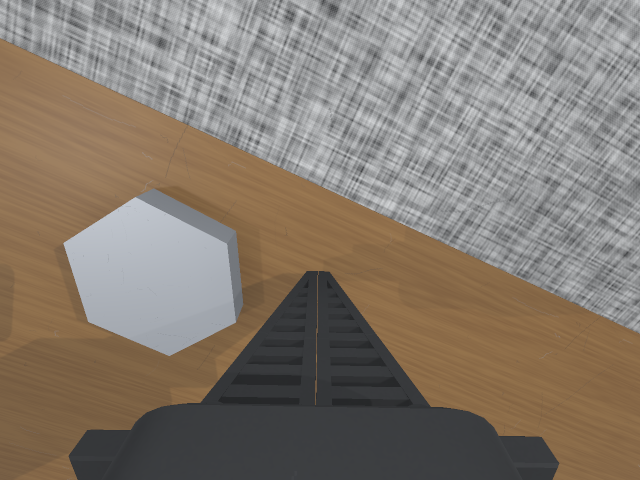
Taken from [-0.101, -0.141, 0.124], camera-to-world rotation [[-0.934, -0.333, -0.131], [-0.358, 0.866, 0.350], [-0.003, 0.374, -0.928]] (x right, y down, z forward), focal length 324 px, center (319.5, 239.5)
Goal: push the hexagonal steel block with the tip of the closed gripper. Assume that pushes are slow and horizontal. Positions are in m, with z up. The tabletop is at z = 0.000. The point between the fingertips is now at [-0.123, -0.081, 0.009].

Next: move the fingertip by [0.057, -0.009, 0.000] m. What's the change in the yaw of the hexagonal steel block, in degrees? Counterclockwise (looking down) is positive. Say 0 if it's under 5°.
29

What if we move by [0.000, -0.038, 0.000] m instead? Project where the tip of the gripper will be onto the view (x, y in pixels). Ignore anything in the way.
[355, 196]
